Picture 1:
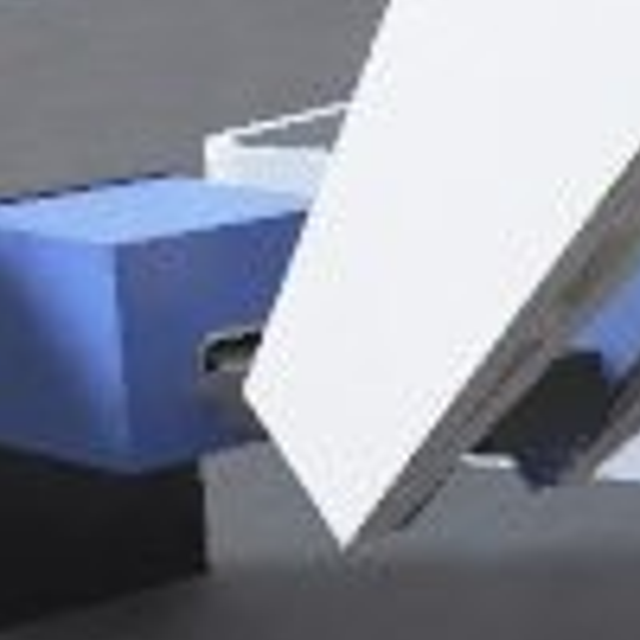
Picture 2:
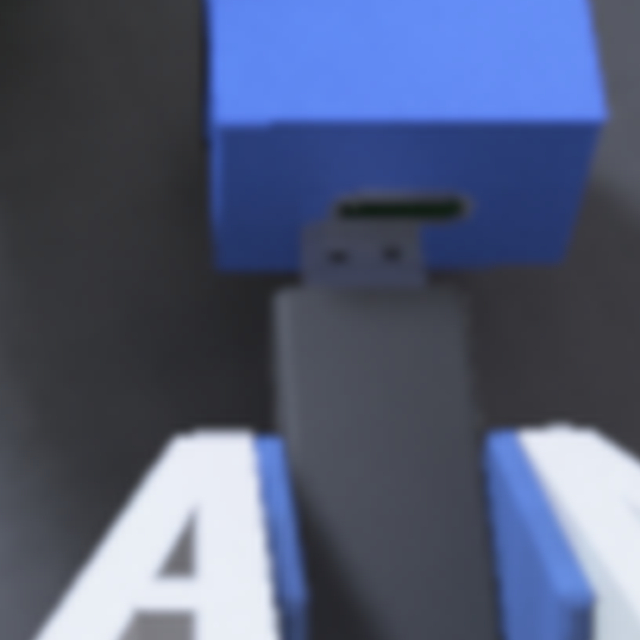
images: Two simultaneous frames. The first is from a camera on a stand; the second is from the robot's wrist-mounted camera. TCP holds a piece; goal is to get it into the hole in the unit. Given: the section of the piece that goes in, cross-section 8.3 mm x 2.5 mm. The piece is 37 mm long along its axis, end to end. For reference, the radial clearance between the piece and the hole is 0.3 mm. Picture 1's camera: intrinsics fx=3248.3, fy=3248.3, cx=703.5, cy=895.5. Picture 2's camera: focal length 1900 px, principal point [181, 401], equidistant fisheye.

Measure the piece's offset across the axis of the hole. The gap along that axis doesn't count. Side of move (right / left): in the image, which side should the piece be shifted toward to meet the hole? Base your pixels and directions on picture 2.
Right
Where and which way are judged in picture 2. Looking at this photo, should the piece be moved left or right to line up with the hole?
It should be moved right.
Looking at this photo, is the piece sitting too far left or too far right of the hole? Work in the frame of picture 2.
It's sitting too far left.
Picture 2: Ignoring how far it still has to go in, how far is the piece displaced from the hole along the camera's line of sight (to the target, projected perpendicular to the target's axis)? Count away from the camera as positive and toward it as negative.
+2 mm
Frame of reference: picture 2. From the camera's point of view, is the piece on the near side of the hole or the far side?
The far side.
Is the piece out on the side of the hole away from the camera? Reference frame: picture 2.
Yes
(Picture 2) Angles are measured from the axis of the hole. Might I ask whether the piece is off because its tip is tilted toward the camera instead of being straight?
No
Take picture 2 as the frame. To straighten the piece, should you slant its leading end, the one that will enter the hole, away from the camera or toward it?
toward
